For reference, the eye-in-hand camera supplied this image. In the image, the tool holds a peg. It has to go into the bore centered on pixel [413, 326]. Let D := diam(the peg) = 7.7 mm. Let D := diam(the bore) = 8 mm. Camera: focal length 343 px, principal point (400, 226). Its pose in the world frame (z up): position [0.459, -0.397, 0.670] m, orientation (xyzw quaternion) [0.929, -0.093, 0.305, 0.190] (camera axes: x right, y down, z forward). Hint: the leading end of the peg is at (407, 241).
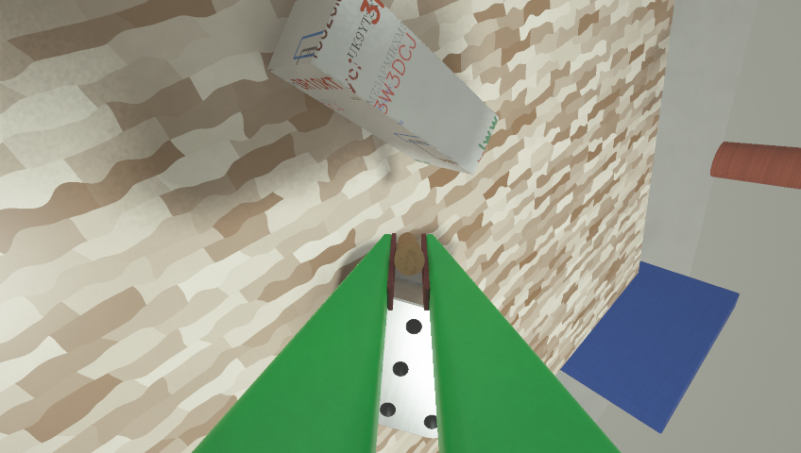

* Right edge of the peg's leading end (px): (416, 241)
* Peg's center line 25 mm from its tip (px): (407, 247)
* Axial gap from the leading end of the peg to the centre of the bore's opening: 12.1 mm
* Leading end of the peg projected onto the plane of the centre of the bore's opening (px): (407, 236)
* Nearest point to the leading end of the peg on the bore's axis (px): (414, 338)

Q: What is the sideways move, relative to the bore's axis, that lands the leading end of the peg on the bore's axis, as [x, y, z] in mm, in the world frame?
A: [-6.4, -42.1, 9.8]

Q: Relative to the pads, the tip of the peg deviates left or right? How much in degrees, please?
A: 1 degree left

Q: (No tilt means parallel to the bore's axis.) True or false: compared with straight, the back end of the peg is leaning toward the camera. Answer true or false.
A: true

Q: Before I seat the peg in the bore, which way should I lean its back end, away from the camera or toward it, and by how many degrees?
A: Away from the camera, by 6 degrees.

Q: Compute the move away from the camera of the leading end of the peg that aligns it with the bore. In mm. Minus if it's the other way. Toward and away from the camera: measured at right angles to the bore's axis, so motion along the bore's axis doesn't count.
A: 43.6

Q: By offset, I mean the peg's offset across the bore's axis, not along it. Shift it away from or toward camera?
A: Away

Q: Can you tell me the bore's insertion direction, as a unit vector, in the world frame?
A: [0.59, -0.27, -0.76]

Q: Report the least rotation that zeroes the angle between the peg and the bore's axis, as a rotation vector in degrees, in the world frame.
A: [5, -1, 4]
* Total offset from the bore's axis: 43.7 mm
